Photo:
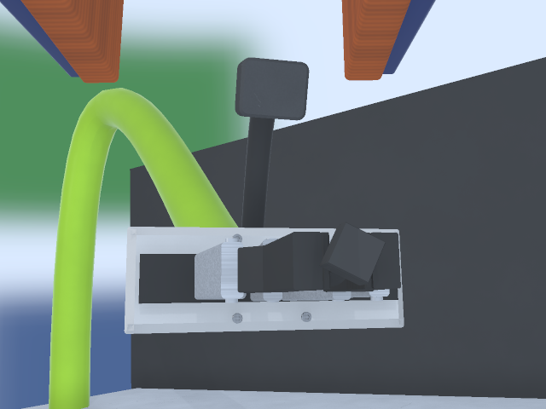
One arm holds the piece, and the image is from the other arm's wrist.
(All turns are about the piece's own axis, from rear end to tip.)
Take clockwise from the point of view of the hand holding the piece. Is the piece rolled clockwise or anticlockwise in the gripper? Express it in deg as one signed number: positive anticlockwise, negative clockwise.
26
